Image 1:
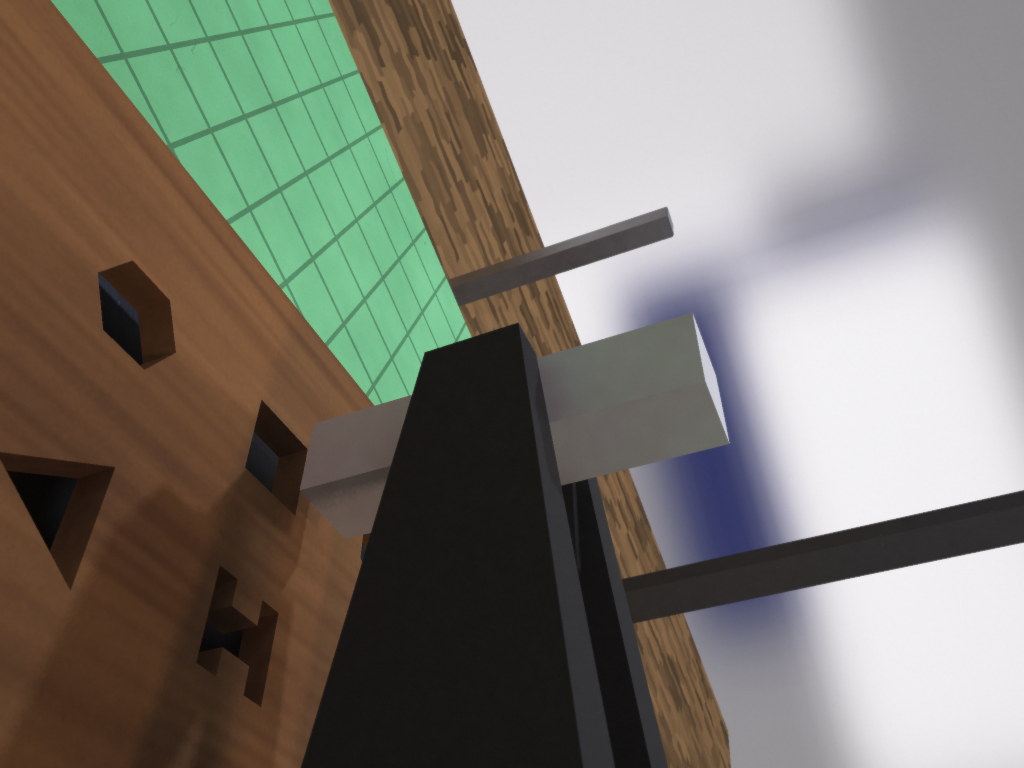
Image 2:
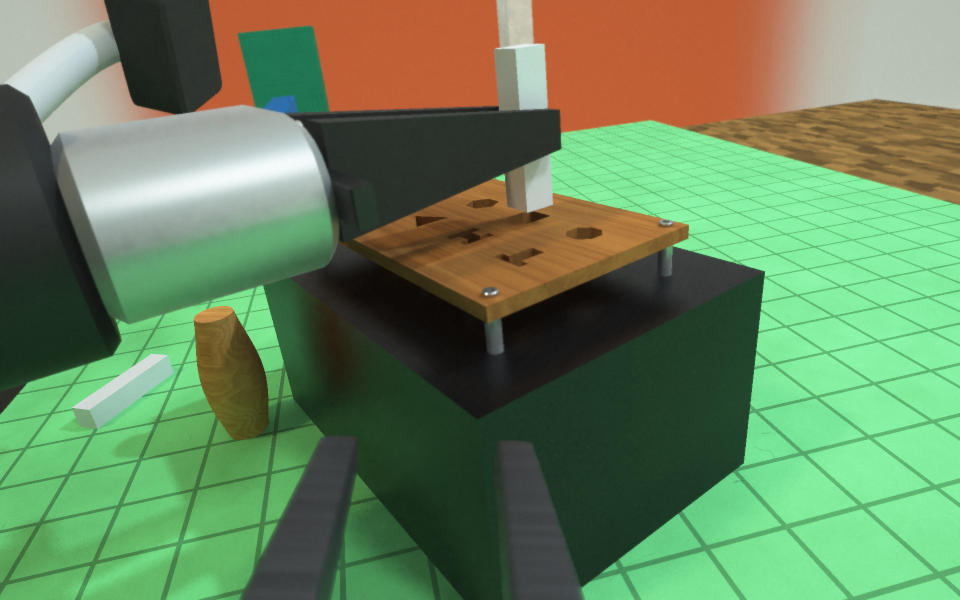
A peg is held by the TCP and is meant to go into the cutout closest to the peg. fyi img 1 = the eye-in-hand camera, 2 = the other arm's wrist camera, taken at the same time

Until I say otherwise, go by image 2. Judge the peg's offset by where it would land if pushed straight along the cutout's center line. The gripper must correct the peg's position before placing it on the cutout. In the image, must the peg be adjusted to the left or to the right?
To the left
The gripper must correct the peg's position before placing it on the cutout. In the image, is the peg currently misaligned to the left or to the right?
To the right
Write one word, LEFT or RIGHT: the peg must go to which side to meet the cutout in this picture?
LEFT
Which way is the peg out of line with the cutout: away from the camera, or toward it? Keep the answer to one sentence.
It is out of line toward the camera.
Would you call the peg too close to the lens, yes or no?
Yes
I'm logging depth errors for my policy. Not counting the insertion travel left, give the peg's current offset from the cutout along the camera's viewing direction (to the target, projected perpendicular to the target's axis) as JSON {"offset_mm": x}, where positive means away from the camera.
{"offset_mm": -5.5}
